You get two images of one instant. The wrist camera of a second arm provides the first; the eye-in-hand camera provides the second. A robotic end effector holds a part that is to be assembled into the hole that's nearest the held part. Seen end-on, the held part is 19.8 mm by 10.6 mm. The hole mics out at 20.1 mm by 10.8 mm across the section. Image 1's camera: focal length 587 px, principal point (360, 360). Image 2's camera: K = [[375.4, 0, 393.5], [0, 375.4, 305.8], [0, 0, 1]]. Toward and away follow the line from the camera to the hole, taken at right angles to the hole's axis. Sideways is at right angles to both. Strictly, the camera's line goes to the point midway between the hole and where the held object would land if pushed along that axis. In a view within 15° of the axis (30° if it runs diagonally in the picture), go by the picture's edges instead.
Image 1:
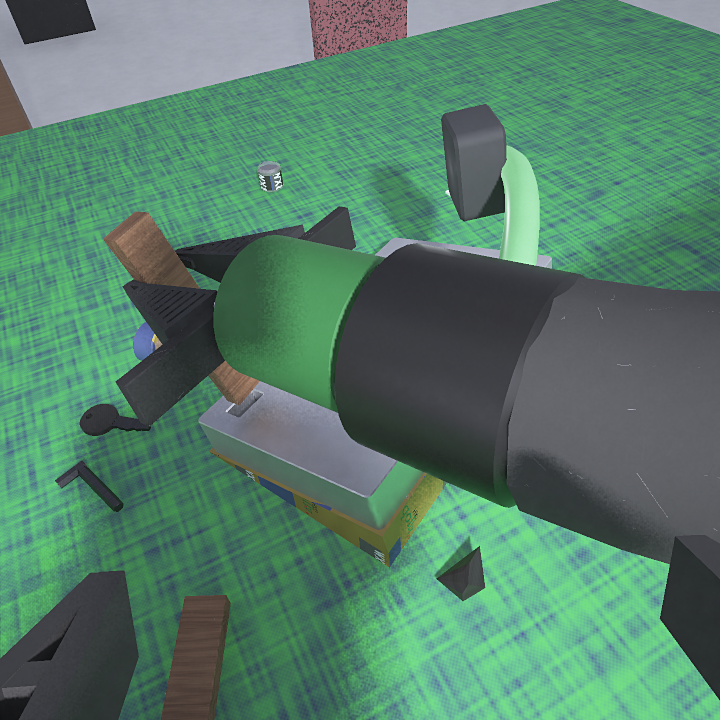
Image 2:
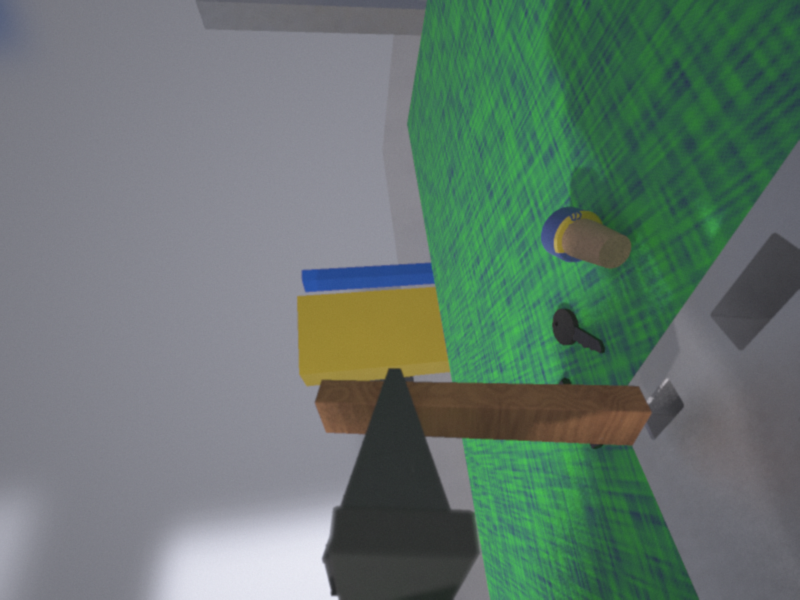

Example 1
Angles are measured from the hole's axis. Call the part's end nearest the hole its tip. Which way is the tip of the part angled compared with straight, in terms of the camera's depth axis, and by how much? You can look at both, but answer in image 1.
Away from the camera, 2°
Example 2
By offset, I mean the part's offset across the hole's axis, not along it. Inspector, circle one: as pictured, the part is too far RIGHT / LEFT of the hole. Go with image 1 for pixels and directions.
Right
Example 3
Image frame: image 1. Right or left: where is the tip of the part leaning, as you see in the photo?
right
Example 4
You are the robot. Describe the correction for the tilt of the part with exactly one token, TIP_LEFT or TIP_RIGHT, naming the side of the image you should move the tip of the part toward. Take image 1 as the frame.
TIP_LEFT
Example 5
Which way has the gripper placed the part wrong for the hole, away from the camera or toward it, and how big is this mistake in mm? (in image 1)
Toward the camera, 3 mm.
